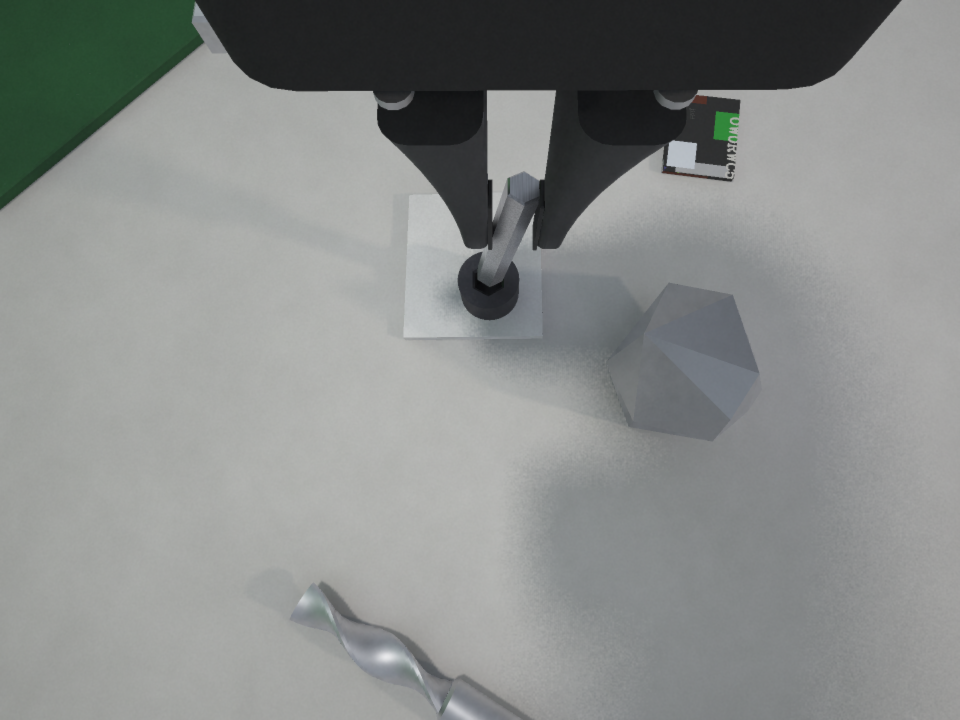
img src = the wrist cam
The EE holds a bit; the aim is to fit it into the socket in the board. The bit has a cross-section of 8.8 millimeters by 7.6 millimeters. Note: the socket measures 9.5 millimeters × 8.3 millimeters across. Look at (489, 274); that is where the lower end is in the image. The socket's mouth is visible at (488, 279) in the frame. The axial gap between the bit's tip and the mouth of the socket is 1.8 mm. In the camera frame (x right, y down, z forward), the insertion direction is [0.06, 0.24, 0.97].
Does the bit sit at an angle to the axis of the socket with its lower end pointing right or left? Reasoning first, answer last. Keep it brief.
Lower end at (489, 274)
30 mm back along its center line: (508, 227)
If it were straight, that would be at (484, 227)
The difference has a component of 23.9 px right
At about 3.97 px/mm, that's 23.9 / 3.97 = 6.0 mm
Its upper end leans asin(6.0 / 30) = 12° that way, so its lower end points left
=> left
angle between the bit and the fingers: 10°
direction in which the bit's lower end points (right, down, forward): [-0.14, 0.24, 0.96]
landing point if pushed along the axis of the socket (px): (489, 276)
